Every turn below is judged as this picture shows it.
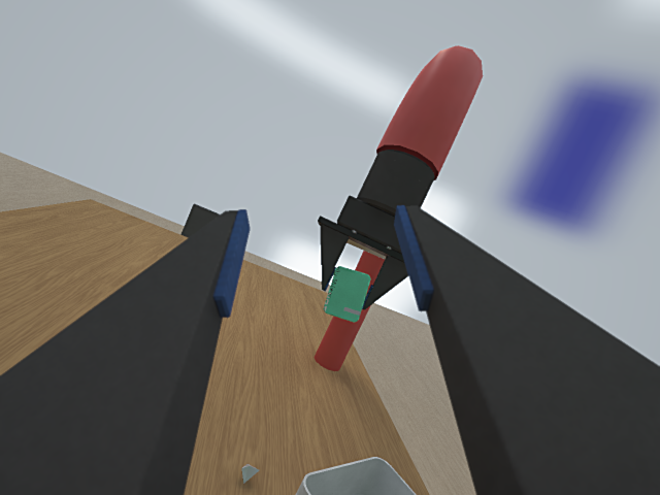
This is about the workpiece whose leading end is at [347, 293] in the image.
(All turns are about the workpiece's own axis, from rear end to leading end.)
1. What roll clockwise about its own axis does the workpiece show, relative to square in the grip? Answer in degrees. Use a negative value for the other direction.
-8.3
